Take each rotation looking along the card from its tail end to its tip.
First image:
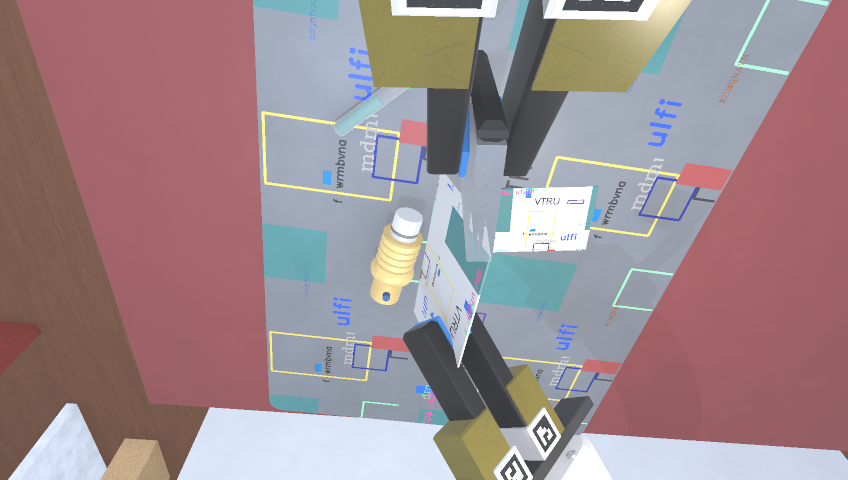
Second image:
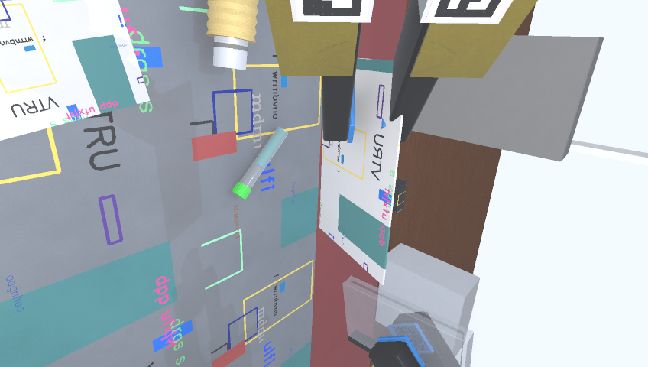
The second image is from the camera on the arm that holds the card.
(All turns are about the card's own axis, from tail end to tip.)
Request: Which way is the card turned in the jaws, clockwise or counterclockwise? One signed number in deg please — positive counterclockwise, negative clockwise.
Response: 30

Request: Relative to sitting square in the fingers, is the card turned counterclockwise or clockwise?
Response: counterclockwise
